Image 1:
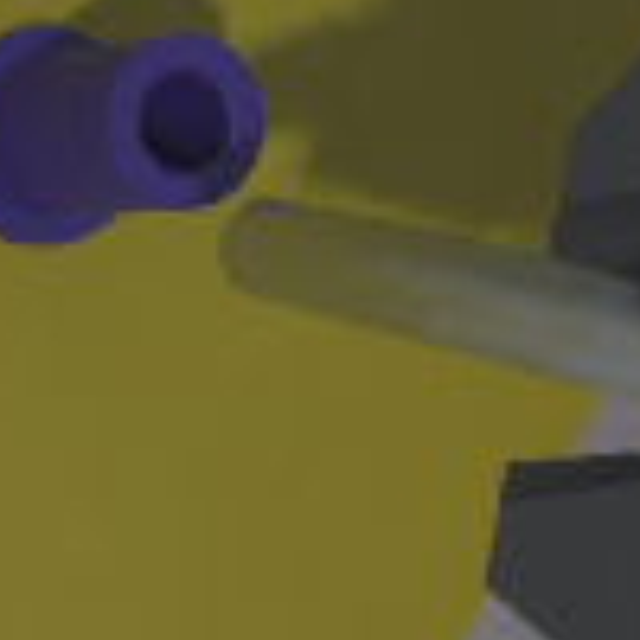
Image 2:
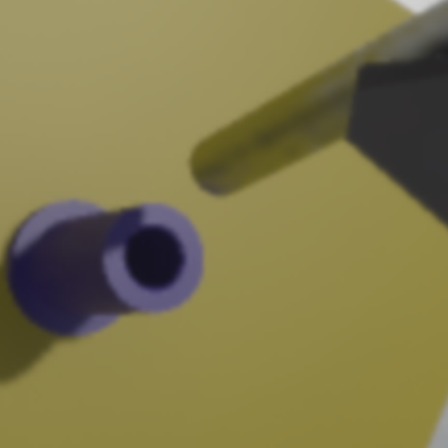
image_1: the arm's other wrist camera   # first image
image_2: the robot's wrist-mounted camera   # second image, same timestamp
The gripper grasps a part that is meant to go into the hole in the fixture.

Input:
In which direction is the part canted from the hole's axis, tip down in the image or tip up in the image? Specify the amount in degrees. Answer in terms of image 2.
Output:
Down, 8°

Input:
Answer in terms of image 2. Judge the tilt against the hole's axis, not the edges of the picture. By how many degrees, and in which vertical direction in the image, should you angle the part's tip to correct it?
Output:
8° up

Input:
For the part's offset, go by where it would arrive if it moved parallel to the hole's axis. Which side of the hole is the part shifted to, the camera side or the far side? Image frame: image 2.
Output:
The far side, 2.2 mm.

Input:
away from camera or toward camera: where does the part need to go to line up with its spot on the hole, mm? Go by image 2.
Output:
toward camera, 2.2 mm

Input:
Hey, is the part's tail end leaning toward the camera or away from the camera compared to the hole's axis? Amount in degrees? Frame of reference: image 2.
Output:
Toward, 1°
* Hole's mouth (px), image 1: (187, 122)
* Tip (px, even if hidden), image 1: (257, 245)
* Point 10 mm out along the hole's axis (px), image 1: (269, 113)
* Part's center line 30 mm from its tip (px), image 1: (580, 324)
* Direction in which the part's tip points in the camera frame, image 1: [-0.36, -0.23, 0.91]
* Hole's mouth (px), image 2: (154, 257)
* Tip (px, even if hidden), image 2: (215, 167)
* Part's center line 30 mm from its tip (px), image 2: (385, 76)
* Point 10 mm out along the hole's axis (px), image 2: (201, 251)
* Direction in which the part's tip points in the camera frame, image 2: [-0.27, 0.25, 0.93]
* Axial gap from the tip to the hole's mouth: 1.14 cm
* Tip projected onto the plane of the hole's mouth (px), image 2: (161, 179)
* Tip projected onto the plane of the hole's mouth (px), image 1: (164, 247)
